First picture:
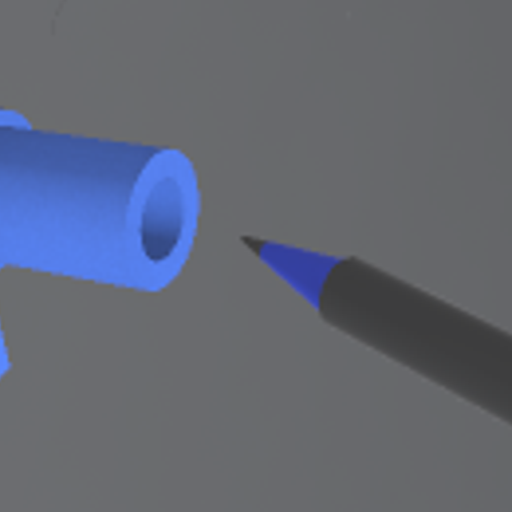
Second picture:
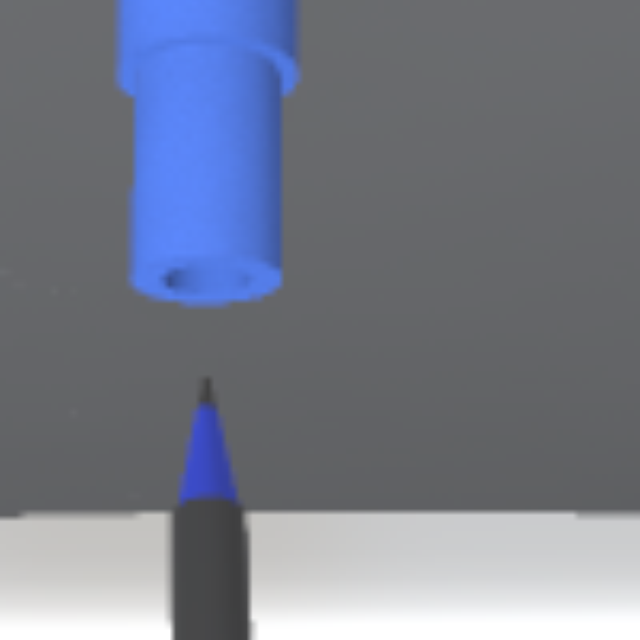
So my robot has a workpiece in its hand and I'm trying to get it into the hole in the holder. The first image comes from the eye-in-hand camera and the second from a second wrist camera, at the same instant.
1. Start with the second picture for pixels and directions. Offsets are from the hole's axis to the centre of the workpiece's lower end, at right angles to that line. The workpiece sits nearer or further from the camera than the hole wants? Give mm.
Nearer, 1.1 mm.
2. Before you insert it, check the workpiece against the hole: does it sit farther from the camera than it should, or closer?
Closer
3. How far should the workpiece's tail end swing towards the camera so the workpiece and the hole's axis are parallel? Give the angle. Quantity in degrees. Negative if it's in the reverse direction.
-23
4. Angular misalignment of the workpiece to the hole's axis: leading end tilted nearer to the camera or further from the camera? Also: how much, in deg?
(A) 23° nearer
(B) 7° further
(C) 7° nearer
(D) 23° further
D
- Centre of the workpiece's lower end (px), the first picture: [243, 238]
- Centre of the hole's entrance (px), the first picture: [162, 219]
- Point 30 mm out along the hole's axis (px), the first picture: [392, 256]
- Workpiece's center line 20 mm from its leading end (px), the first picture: [359, 299]
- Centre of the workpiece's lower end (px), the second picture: [206, 379]
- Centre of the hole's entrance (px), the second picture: [207, 280]
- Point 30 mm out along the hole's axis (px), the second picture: [207, 549]
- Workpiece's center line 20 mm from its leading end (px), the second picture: [209, 535]
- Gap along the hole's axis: 11.7 mm
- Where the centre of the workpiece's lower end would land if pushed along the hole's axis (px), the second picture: [206, 276]
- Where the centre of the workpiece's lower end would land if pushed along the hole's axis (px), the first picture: [157, 224]
